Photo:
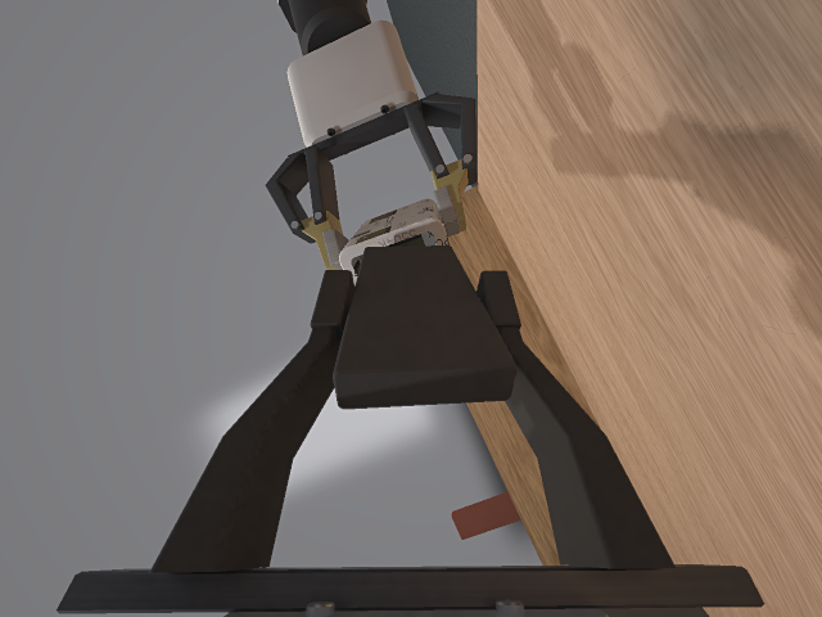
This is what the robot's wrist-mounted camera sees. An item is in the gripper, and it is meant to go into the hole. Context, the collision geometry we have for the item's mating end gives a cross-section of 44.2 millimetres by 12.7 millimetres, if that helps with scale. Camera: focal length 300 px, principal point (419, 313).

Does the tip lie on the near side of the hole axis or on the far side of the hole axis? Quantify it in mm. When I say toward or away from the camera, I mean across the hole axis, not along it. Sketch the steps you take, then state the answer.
Tip at (408, 258), hole at (394, 258)
Gap along the axis ≈ 5.9 mm
Pushed straight in, it lands at (409, 254)
Its miss has a component of 5.8 px to the near side
Scale that way ≈ 1.82 px/mm
Offset = 5.8 / 1.82 = 3.2 mm
Answer: Near side, 3.2 mm
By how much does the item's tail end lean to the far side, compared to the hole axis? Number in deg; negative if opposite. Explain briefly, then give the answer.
If it were straight, the item would be seen about 18° from end-on
It's seen about 20° from end-on
Its tail end leans 20 - 18 = 2° to the far side, so its tip points to the near side
Answer: +2
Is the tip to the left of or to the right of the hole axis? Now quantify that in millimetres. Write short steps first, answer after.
Tip at (408, 258), hole at (394, 258)
Gap along the axis ≈ 5.9 mm
Pushed straight in, it lands at (409, 254)
Its miss has a component of 13.6 px right
Scale that way ≈ 1.9 px/mm
Offset = 13.6 / 1.9 = 7.2 mm
Answer: Right, 7.2 mm
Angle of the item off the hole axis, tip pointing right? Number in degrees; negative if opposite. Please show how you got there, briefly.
Tip at (408, 258)
50 mm back along its center line: (415, 304)
If it were straight, that would be at (405, 301)
The difference has a component of 10.5 px right
At about 2.73 px/mm, that's 10.5 / 2.73 = 3.8 mm
Its tail end leans asin(3.8 / 50) = 4° that way, so its tip points left
Answer: -4
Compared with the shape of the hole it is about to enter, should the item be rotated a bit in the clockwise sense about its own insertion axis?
No
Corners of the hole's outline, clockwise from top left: (349, 259), (431, 230), (440, 256), (360, 283)
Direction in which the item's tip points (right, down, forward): [-0.08, -0.50, 0.86]
